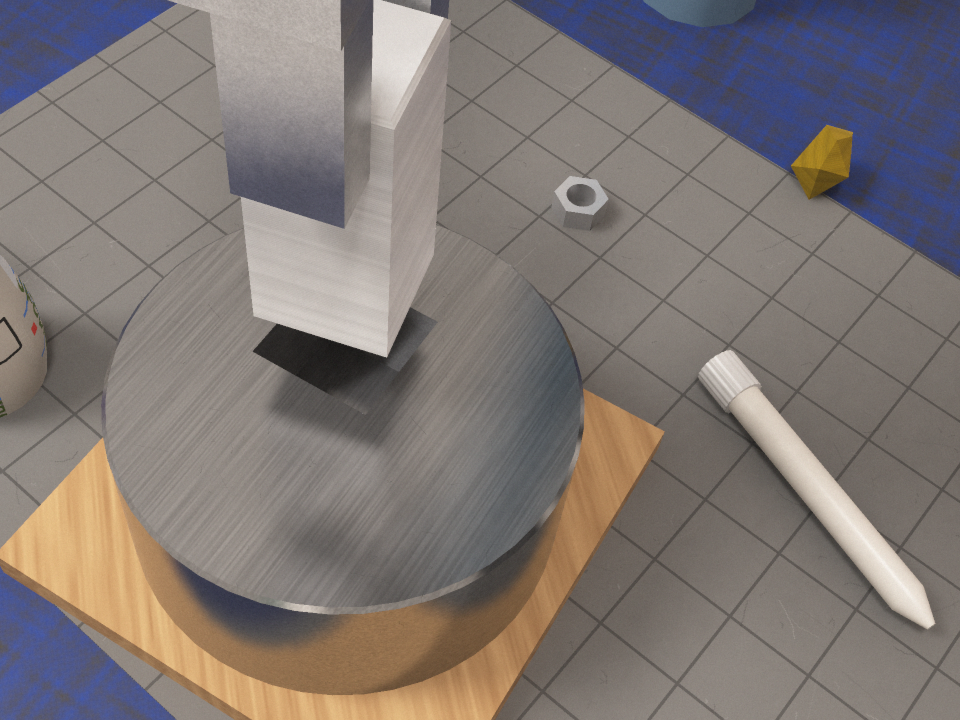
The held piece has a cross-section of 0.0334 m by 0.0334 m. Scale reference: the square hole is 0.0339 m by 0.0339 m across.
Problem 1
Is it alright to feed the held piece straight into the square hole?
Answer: No. Turn the held piece 12.6° clockwise, as seen from its tail end. Then guide it straight in.
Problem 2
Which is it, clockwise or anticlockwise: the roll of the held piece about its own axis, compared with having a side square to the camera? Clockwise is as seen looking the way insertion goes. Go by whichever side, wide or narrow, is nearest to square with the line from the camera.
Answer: clockwise
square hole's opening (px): [346, 336]
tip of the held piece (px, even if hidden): [345, 287]
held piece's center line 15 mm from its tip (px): [345, 247]
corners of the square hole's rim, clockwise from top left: [329, 264], [438, 321], [365, 414], [252, 351]
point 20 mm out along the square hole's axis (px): [346, 288]
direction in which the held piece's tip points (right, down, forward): [-0.08, 0.58, 0.81]
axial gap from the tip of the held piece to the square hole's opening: 20.2 mm
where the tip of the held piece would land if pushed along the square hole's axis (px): [346, 336]
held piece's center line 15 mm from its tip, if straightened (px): [345, 248]
